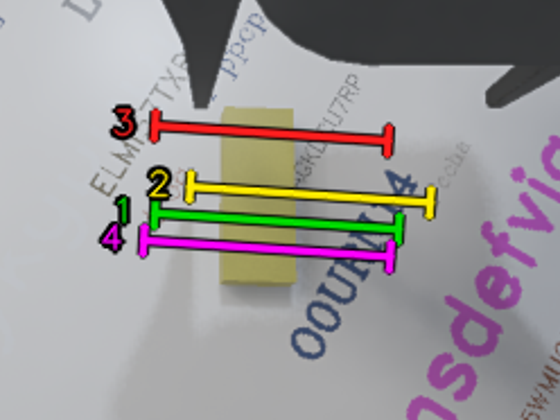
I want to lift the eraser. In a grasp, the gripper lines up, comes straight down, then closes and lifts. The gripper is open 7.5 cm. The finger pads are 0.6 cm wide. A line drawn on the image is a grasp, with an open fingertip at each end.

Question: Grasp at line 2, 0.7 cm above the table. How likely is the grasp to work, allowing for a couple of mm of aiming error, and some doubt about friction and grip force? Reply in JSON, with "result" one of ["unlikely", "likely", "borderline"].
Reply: {"result": "likely"}
